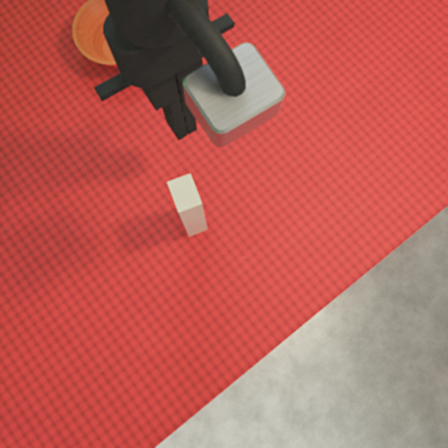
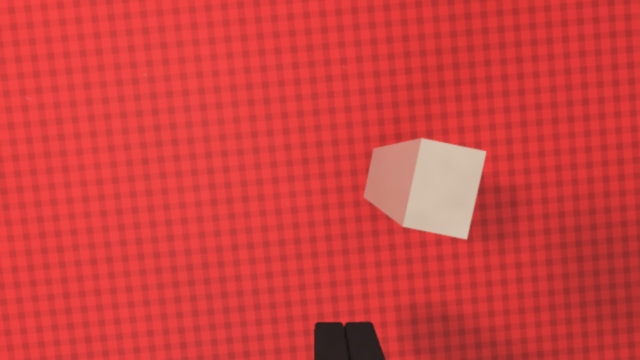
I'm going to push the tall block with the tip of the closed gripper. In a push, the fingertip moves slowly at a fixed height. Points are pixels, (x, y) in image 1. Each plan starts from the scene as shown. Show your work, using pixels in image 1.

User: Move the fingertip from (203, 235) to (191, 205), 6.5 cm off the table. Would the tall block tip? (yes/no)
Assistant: Center of mass: (189, 208)
The push is 6.5 cm up, and the edge of the base is 1.5 cm past the center of mass.
Tipping takes table friction over about 0.2, and most tables have more.
Answer: yes

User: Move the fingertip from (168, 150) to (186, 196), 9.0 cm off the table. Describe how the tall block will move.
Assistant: Center of mass: (189, 208)
The push is 9.0 cm up, and the edge of the base is 1.4 cm past the center of mass.
Tipping takes table friction over about 0.2, and most tables have more.
Answer: It starts to tip over.
